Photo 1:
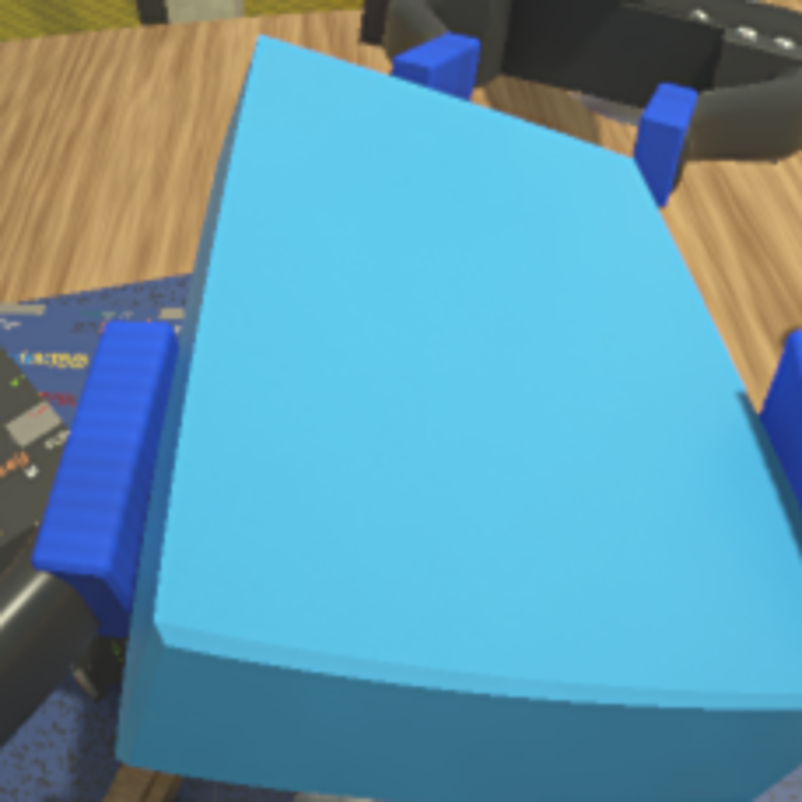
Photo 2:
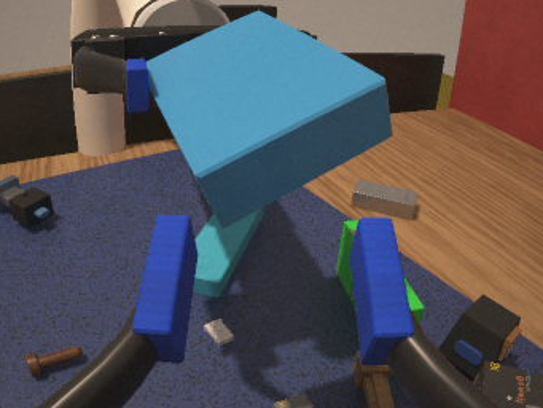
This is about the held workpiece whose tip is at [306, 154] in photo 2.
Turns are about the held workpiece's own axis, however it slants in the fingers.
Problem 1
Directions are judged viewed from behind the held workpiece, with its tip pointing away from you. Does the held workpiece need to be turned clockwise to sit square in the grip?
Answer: no
